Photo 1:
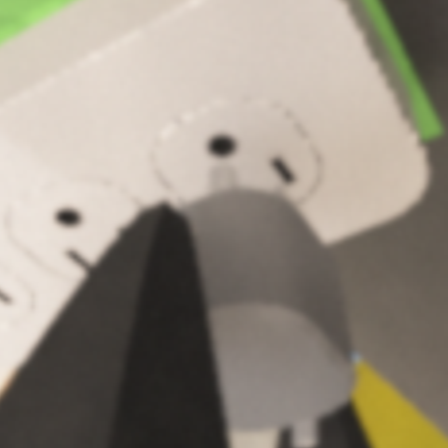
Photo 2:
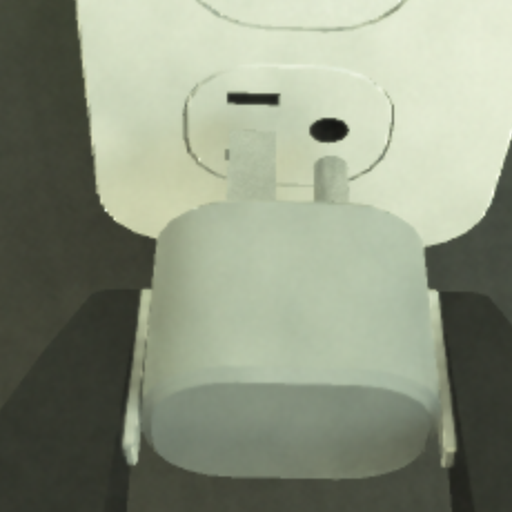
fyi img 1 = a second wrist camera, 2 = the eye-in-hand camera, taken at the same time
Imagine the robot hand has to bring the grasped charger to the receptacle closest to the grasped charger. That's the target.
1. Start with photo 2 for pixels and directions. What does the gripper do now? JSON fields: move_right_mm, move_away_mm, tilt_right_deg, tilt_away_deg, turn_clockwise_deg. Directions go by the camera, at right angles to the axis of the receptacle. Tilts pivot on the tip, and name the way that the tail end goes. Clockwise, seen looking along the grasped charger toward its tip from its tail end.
{"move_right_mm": 0.0, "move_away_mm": 0.2, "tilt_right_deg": 0, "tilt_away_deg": 0, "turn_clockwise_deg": 0}
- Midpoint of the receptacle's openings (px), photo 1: [238, 167]
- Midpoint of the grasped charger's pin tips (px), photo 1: [239, 191]
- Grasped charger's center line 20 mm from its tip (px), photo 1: [245, 281]
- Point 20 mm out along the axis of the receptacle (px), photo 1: [244, 252]
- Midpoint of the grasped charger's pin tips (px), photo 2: [288, 162]
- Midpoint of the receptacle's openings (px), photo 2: [287, 129]
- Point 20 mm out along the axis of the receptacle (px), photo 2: [288, 250]
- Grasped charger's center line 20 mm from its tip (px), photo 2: [289, 290]
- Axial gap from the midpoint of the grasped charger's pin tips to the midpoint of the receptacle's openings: 6 mm
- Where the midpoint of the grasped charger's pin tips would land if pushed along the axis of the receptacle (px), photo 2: [288, 128]
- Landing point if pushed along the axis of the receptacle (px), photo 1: [238, 167]
